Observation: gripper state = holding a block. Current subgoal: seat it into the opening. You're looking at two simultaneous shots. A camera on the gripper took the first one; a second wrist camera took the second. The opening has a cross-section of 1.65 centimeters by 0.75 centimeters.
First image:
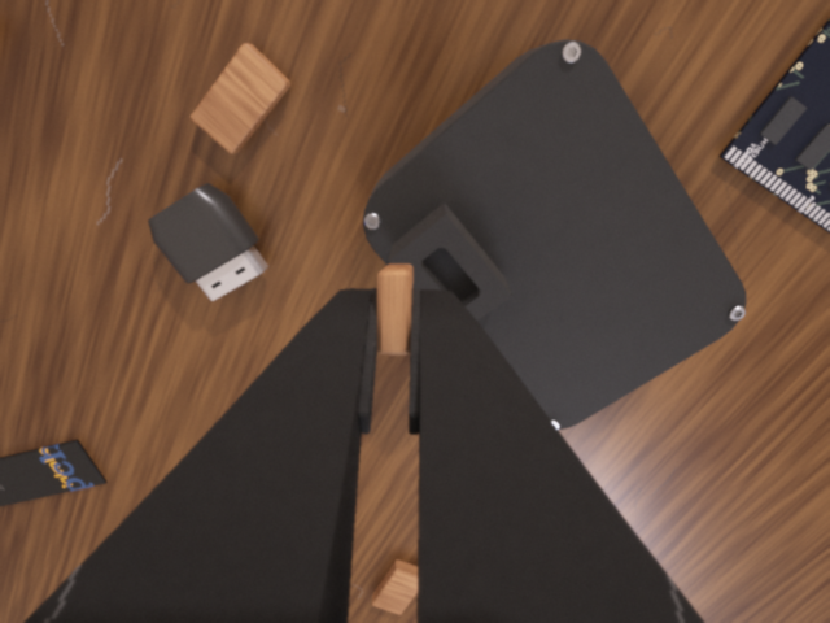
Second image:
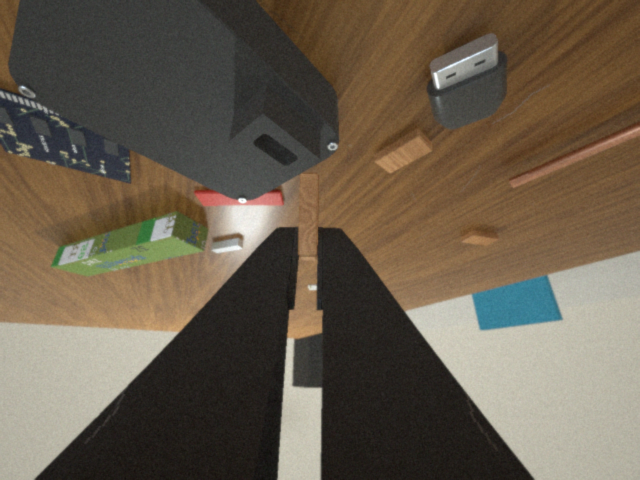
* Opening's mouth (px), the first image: (451, 278)
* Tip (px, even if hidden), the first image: (399, 296)
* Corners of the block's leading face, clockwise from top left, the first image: (389, 267), (409, 267), (408, 326), (389, 325)
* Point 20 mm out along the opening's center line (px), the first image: (455, 311)
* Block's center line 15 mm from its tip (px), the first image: (396, 305)
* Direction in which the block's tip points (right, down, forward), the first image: [0.00, -0.14, 0.99]
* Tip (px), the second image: (310, 180)
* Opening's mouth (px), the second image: (276, 150)
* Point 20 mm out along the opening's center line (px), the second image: (272, 198)
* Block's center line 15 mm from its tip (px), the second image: (309, 223)
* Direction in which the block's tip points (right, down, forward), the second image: [0.02, -0.99, 0.15]
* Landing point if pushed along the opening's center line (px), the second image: (310, 151)
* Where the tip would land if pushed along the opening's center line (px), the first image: (402, 277)
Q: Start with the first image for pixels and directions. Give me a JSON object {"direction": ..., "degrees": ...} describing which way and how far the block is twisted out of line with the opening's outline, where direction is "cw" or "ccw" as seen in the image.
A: {"direction": "cw", "degrees": 40.6}
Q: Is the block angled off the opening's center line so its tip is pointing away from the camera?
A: Yes
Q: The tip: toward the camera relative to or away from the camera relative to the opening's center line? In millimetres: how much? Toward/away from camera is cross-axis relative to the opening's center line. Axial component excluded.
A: 0.3 mm toward
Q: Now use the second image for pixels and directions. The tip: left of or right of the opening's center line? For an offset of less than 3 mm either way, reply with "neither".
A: Right
